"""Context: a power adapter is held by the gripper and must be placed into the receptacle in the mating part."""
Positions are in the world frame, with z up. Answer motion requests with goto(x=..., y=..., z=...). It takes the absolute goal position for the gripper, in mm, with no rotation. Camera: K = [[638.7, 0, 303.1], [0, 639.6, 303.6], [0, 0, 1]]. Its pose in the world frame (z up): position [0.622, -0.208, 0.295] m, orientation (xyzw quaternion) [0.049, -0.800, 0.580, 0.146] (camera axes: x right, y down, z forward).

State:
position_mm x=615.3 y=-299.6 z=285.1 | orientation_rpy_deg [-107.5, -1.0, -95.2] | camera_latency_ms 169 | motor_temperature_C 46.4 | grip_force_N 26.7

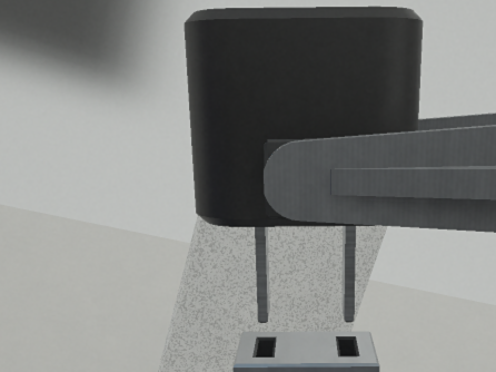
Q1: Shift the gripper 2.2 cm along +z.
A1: goto(x=615.3, y=-299.6, z=307.1)

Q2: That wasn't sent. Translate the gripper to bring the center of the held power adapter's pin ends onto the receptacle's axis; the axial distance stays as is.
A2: goto(x=615.3, y=-299.6, z=285.1)
